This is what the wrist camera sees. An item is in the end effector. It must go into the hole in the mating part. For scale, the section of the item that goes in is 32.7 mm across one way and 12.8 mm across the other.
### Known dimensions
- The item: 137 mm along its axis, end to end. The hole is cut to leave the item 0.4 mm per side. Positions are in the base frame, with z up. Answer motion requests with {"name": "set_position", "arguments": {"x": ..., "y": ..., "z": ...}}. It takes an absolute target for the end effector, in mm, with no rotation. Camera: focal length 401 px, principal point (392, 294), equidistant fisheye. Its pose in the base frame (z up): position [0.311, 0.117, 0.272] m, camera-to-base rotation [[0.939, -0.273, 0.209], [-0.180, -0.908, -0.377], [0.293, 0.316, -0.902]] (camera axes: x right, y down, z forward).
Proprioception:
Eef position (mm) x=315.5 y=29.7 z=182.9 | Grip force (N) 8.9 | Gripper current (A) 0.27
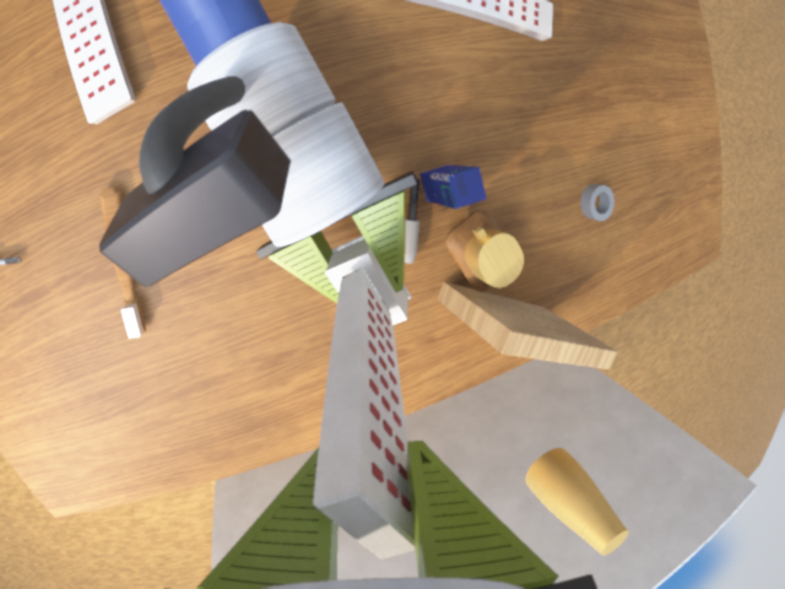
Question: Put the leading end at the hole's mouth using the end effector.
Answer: {"name": "set_position", "arguments": {"x": 316.7, "y": 28.4, "z": 177.0}}

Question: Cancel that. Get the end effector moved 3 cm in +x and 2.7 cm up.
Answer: {"name": "set_position", "arguments": {"x": 345.5, "y": 29.7, "z": 209.9}}
